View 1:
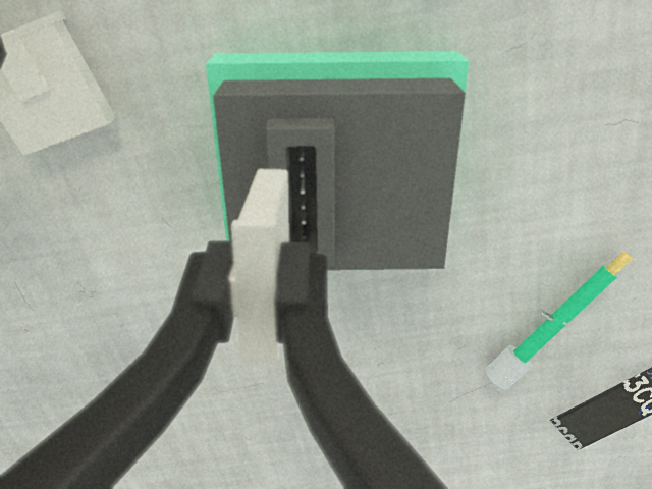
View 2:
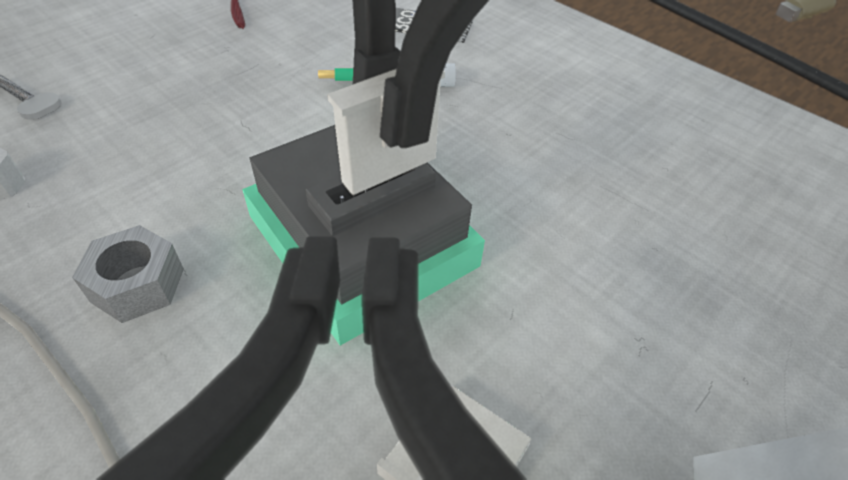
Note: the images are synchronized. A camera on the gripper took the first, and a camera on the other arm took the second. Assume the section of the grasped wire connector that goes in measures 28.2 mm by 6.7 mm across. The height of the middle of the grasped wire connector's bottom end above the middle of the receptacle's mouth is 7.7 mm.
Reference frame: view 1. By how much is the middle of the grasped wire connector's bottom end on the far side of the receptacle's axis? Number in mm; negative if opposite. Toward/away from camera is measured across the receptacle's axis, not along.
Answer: 3.4
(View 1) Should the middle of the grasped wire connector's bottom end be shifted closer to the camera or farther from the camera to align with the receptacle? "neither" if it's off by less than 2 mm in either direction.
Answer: closer
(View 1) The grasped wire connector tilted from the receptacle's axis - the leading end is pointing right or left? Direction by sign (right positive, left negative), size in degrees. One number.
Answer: 2
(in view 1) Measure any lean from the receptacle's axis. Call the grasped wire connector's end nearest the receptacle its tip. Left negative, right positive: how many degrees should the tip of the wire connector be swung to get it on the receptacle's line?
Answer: -2°
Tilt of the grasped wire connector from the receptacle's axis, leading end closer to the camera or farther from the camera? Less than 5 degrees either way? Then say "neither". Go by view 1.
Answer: neither
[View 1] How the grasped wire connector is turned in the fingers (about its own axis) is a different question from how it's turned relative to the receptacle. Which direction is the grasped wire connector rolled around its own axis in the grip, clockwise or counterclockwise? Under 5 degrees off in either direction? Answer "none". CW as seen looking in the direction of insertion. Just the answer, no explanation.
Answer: none
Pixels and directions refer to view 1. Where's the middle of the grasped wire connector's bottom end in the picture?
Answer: [274, 226]
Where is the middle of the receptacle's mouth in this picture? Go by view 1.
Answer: [302, 202]
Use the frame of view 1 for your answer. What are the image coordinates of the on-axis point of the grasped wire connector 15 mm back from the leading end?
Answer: [266, 259]
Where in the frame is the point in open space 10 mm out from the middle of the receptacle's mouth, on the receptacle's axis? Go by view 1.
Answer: [301, 221]
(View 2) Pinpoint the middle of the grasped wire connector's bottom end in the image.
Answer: [389, 169]
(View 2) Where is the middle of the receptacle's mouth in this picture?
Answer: [371, 180]
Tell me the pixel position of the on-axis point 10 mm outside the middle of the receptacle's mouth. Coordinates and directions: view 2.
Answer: [370, 154]
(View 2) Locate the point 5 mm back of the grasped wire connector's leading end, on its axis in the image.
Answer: [389, 156]
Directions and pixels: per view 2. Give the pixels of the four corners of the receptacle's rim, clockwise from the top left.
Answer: [324, 191], [404, 156], [416, 169], [336, 205]
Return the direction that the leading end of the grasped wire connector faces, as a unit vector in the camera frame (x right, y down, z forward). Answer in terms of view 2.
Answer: [-0.03, 0.63, 0.78]
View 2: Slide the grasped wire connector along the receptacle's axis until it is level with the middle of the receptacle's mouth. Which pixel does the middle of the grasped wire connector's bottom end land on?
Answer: [390, 189]
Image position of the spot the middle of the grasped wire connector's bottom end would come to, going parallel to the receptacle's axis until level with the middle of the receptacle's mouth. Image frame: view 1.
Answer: [276, 212]
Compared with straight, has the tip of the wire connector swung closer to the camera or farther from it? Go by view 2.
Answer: farther
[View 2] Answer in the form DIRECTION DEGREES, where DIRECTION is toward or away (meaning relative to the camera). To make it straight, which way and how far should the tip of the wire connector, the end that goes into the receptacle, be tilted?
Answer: toward 2
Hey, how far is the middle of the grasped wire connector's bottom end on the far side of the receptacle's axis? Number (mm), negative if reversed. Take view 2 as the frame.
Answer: -4.2
